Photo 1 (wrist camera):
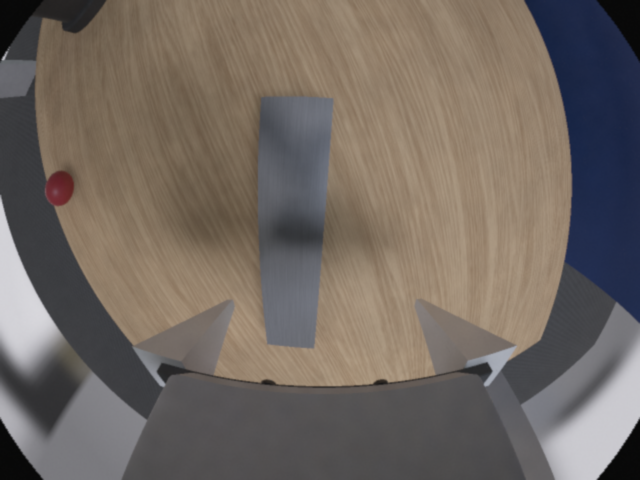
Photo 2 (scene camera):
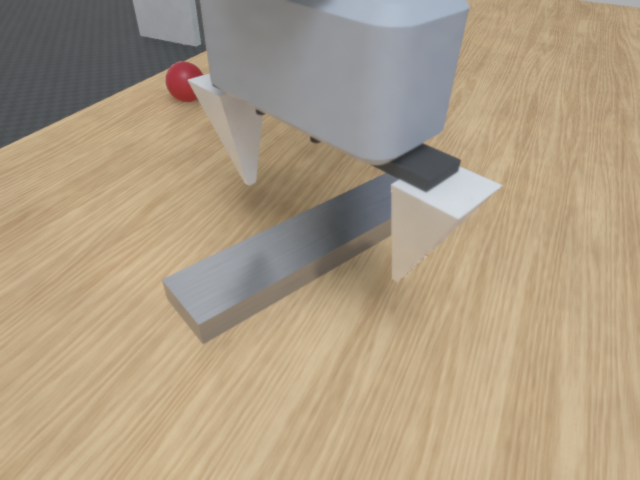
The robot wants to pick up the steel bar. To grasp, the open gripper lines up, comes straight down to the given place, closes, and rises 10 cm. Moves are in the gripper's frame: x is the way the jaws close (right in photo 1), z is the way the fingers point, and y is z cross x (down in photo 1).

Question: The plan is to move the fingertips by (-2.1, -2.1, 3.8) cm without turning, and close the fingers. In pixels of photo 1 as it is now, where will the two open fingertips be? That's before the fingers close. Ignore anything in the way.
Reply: (219, 243) and (372, 243)

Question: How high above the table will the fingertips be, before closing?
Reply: 0.6 cm

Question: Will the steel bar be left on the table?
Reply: No

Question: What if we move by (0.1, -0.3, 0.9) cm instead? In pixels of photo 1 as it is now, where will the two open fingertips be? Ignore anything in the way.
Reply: (239, 290) and (413, 289)
